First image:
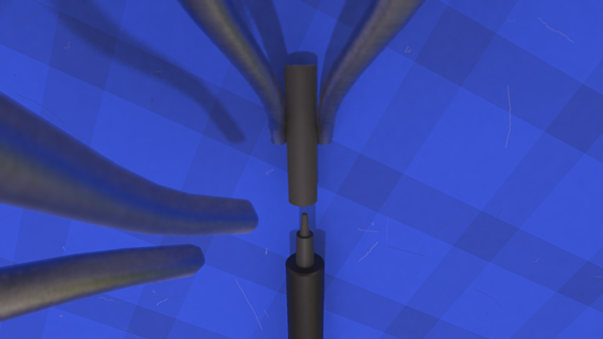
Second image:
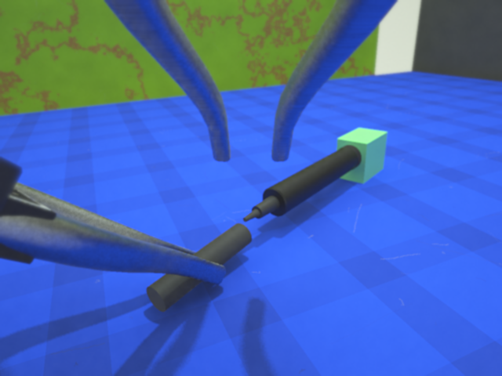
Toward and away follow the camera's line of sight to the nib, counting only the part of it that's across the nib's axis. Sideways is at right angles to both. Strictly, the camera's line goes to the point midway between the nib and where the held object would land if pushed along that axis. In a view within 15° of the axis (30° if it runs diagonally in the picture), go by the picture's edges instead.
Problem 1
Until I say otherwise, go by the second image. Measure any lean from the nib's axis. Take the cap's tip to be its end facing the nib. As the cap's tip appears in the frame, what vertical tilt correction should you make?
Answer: Tip tilted down
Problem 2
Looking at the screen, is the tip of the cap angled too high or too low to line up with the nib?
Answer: Too high
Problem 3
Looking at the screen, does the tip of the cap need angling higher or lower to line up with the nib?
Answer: Lower
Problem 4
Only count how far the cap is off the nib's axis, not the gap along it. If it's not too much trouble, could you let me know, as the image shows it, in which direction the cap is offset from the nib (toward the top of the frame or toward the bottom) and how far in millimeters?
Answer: Toward the bottom of the frame, 4.4 mm
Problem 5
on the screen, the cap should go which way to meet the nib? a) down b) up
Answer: b
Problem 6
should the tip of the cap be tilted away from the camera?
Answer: yes
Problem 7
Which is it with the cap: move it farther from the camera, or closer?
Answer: Move it closer to the camera, 2.9 mm.
